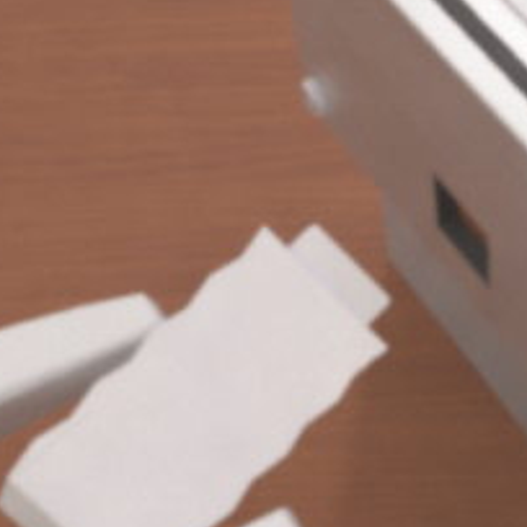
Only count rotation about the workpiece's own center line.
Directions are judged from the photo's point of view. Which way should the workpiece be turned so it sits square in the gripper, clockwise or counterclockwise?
counterclockwise

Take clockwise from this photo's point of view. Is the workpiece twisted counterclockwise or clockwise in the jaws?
clockwise

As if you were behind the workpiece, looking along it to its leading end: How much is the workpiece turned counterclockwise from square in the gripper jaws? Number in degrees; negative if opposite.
-31.9
